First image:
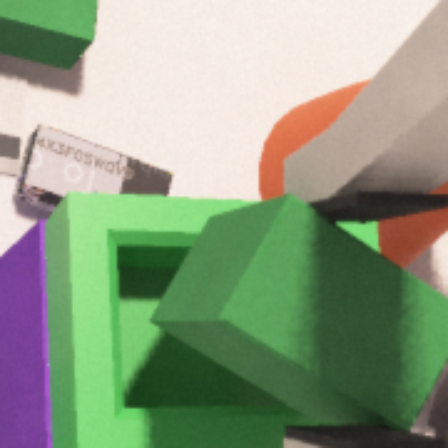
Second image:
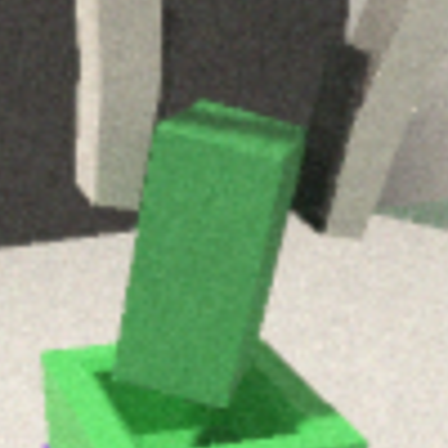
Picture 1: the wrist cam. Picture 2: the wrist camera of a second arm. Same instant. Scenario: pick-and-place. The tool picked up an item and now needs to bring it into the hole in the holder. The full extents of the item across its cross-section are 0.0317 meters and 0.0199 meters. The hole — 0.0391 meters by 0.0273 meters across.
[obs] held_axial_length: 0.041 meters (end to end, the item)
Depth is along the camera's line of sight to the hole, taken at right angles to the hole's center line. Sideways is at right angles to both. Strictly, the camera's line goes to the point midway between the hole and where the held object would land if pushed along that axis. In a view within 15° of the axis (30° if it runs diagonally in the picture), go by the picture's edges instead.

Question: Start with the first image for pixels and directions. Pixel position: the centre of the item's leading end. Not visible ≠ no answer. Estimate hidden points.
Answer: [258, 318]

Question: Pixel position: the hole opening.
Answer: [237, 323]

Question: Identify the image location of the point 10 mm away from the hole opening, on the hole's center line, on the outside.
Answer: [257, 311]

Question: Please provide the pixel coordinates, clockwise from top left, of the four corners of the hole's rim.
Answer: [119, 241], [337, 248], [349, 401], [127, 406]

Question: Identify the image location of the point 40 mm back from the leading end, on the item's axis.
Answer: [348, 317]

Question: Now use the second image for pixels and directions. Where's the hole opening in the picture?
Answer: [191, 392]

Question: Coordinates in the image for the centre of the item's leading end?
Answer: [187, 366]

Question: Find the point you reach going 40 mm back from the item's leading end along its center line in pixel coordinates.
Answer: [237, 134]

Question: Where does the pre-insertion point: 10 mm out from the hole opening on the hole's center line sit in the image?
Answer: [191, 339]

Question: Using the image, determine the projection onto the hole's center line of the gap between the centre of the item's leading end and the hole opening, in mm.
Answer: 4 mm

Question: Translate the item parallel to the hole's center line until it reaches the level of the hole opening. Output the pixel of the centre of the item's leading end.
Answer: [187, 388]

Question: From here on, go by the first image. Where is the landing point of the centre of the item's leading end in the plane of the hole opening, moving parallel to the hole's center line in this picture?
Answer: [250, 323]

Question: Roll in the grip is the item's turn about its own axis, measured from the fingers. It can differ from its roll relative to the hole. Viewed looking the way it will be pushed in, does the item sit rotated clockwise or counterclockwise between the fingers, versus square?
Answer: clockwise

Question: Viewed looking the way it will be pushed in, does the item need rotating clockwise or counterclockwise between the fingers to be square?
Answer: counterclockwise

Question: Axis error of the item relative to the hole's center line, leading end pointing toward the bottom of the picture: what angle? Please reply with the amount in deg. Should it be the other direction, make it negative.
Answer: -9

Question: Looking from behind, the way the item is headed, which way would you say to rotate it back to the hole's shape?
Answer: Counterclockwise.

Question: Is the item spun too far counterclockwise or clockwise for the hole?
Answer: Clockwise

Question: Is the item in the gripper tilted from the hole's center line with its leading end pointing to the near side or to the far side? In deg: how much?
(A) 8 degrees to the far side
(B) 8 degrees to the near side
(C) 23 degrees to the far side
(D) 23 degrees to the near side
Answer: A

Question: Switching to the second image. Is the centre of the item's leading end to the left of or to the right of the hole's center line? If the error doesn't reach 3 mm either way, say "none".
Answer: none
